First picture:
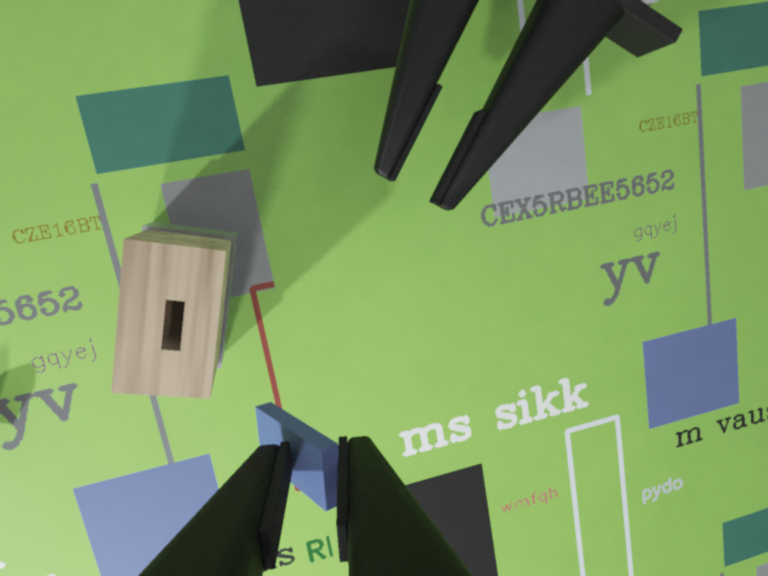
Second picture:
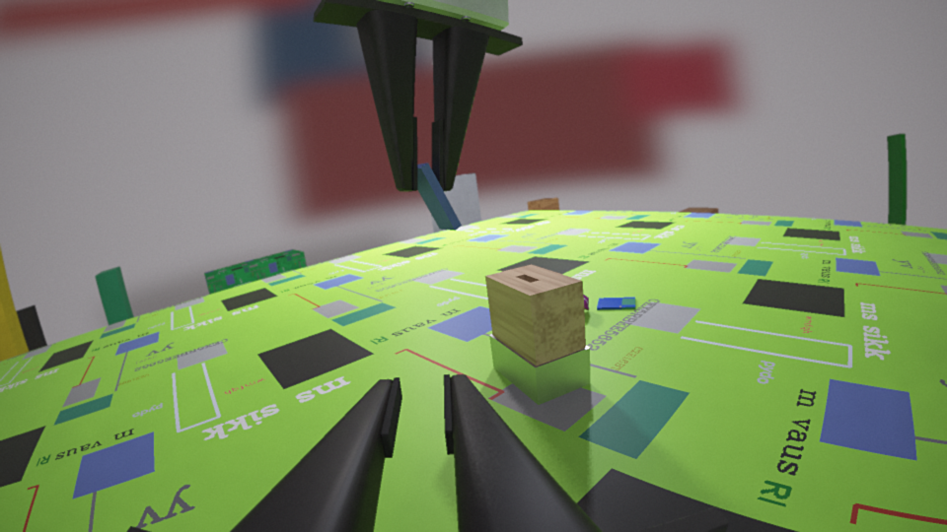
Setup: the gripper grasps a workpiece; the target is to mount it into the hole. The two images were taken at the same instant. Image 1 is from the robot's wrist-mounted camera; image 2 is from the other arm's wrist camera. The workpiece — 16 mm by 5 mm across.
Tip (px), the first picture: (265, 429)
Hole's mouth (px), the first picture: (173, 325)
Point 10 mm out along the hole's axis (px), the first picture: (168, 333)
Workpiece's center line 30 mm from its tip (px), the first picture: (315, 465)
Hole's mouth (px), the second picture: (527, 278)
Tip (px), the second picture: (450, 227)
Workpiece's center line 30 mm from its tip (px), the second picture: (424, 180)
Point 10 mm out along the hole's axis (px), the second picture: (525, 260)
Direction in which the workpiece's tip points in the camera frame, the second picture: [0.43, 0.79, 0.44]
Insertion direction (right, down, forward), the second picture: [0.13, 0.97, 0.23]
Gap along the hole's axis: 31.9 mm
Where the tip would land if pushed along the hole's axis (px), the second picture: (458, 283)
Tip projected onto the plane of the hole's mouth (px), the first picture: (264, 391)
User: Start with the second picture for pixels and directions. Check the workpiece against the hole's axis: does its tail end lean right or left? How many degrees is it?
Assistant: Left, 18 degrees
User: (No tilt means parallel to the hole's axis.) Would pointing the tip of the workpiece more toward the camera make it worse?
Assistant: No
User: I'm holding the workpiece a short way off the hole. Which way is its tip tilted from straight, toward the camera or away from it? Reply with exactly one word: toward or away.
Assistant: away
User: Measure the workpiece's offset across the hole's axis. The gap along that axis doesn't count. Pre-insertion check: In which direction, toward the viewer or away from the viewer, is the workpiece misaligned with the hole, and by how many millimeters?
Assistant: Away from the viewer, 6.1 mm
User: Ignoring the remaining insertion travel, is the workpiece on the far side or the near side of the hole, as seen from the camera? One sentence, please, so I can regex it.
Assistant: It is on the far side.
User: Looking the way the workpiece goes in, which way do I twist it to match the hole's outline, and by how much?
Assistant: Clockwise, 12°
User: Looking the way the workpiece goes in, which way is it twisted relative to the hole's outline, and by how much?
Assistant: Counterclockwise, 12°
